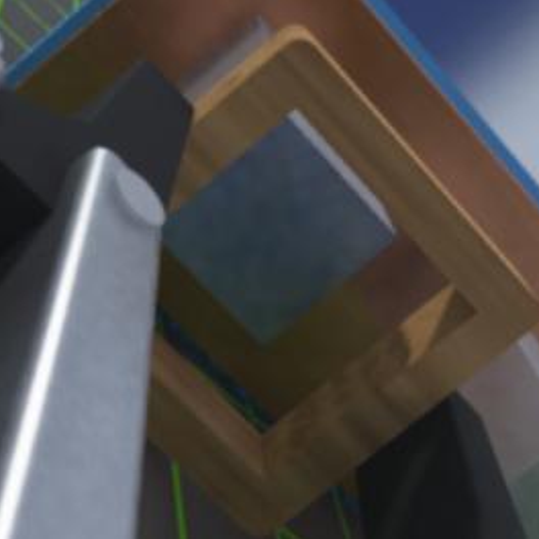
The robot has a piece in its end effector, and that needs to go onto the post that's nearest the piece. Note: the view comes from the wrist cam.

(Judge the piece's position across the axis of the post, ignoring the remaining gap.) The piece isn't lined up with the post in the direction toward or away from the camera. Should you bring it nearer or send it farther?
Nearer

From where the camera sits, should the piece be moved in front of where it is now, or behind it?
in front
